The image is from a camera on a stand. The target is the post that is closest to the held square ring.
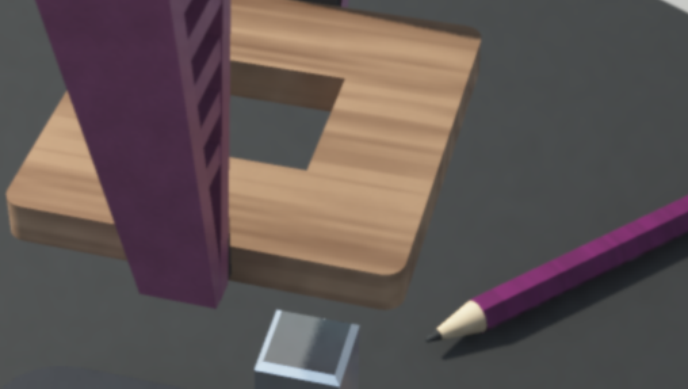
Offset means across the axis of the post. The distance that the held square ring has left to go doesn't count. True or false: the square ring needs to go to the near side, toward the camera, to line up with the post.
True
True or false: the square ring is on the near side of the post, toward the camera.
False
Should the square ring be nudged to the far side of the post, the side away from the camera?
No
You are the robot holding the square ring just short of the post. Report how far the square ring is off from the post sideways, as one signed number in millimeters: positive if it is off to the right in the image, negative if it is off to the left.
-7 mm
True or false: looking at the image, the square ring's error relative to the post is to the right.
False
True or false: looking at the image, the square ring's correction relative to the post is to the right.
True
